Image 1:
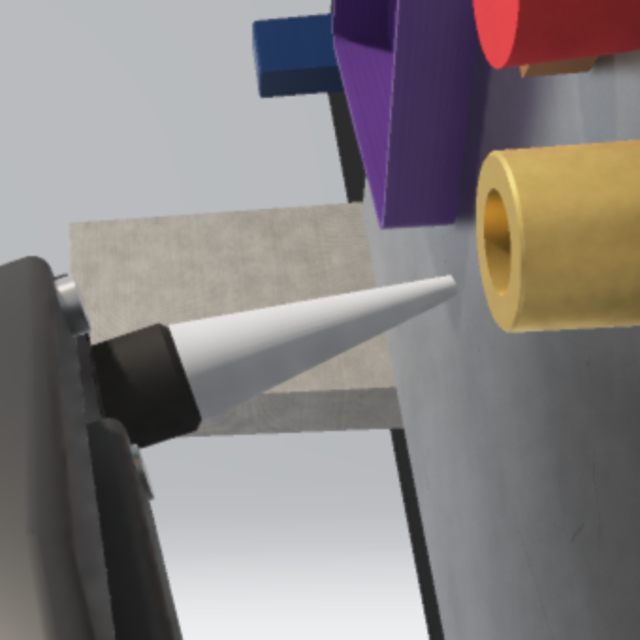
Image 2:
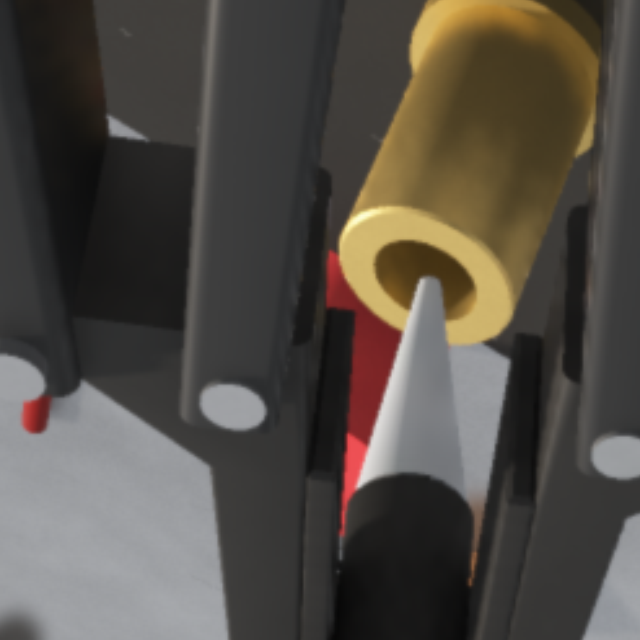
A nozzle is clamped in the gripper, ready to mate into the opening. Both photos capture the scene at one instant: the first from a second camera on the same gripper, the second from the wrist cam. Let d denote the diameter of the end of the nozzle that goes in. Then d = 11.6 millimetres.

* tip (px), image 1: (453, 285)
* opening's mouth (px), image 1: (497, 241)
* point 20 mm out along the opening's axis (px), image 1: (315, 253)
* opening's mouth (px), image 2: (425, 281)
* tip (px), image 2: (430, 284)
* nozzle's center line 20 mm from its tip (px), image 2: (417, 427)
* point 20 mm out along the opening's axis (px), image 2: (367, 419)
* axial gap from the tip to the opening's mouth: 6.3 mm
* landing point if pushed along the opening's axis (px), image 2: (448, 241)
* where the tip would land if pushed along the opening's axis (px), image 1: (514, 281)
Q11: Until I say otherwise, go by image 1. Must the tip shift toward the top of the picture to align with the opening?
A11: yes
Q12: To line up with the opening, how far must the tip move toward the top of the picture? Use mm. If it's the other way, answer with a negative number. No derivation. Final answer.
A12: 4.6
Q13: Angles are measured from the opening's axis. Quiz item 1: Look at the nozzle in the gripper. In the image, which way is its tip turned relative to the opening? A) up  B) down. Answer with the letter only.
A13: A
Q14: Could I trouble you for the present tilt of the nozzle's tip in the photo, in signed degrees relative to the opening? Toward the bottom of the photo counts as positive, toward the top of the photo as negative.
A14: -15°
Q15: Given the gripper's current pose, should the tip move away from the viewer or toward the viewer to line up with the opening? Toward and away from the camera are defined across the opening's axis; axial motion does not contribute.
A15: away
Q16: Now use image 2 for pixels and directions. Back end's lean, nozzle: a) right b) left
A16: a
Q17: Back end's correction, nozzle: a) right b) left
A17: b
